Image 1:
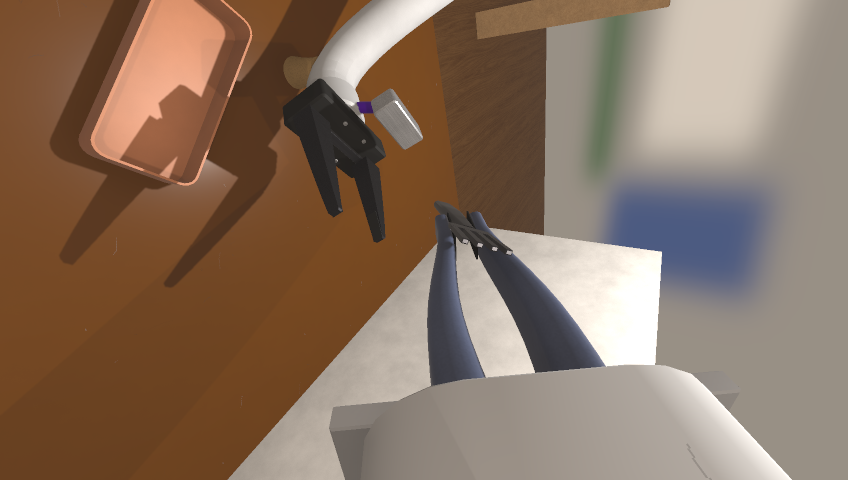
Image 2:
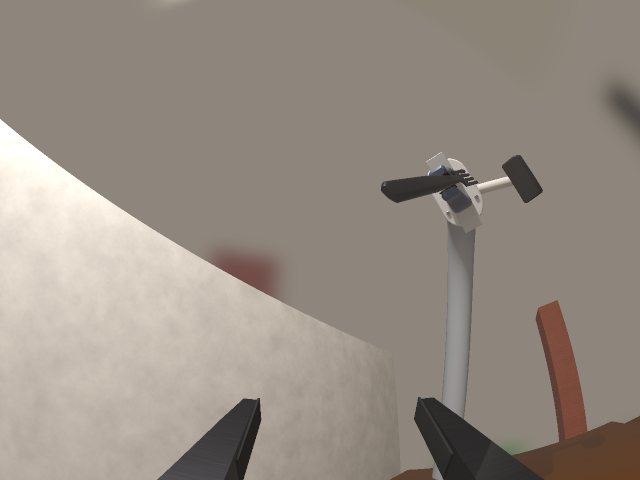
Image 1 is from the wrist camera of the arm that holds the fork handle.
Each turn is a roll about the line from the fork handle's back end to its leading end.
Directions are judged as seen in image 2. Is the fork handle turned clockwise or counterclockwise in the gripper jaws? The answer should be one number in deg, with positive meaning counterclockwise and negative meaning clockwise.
19
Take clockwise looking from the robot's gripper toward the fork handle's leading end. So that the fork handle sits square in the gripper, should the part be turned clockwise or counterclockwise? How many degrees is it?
Counterclockwise, 19°
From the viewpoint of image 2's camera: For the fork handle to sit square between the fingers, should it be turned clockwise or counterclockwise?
Clockwise
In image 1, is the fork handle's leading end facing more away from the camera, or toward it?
Away
